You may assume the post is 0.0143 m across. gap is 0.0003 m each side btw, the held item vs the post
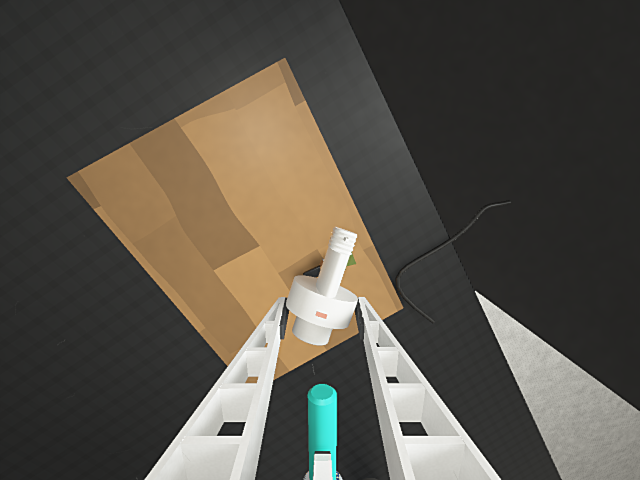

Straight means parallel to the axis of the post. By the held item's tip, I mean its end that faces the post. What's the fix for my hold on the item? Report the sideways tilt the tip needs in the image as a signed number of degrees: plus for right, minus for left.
19°
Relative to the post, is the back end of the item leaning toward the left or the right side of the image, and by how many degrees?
Toward the right side, 19 degrees
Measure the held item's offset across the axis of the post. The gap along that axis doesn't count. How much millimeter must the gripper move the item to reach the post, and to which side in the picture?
5.9 mm to the right
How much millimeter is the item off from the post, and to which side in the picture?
5.9 mm to the left
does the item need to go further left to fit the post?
no
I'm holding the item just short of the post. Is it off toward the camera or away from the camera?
It's off away from the camera.
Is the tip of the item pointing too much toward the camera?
Yes
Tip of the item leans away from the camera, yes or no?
No
